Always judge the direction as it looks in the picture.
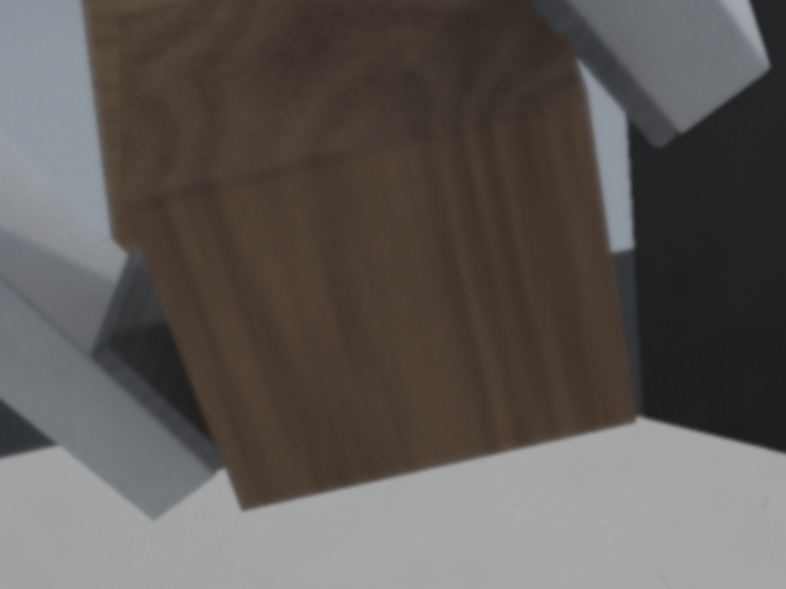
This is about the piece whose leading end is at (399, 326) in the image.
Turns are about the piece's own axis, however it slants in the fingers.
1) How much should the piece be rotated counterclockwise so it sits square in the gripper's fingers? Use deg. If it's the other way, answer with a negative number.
+29.7
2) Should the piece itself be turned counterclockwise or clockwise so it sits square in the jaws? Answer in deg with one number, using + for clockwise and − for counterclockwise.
-29.7
